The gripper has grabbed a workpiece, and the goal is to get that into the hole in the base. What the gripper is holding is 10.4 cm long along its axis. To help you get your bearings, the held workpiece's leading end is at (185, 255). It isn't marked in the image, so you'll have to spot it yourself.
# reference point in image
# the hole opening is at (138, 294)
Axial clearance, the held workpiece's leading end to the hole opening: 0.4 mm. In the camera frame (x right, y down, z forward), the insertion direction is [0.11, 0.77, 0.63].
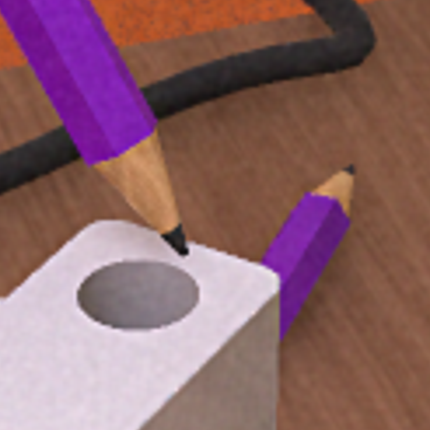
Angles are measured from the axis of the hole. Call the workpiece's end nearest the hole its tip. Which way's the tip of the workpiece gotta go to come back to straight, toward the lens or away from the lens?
Away
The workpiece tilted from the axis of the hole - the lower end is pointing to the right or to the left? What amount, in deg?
right, 28°
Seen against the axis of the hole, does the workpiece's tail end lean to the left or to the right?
left
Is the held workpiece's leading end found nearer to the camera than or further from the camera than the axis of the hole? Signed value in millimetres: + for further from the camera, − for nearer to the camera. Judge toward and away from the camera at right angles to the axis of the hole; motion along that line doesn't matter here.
7.7
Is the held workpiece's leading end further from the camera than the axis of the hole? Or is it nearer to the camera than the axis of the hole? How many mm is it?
further, 7.7 mm
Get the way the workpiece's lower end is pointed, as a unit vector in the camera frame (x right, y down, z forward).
[0.52, 0.82, 0.26]
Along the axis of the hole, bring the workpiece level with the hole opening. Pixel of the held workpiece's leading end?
(185, 257)
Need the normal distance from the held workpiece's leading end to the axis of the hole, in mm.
9.6 mm
